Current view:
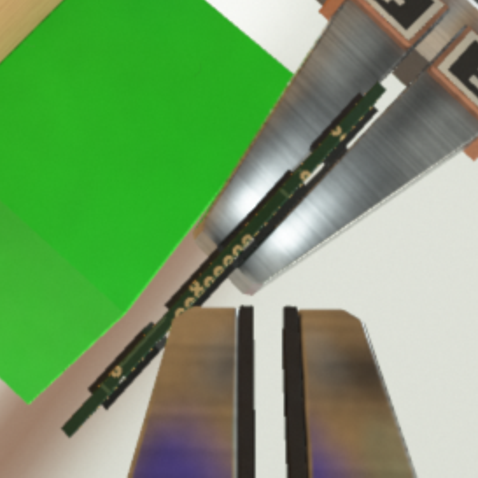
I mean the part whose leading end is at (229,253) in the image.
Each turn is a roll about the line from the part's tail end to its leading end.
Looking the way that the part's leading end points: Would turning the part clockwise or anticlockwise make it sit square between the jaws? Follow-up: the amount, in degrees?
1° anticlockwise
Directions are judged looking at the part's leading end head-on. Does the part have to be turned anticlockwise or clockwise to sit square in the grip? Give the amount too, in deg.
1° clockwise
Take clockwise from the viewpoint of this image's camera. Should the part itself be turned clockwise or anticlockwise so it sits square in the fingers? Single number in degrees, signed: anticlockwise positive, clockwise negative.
-1
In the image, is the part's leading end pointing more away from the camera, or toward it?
toward
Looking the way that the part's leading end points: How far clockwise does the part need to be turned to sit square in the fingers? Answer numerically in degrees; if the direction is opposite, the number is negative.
-1
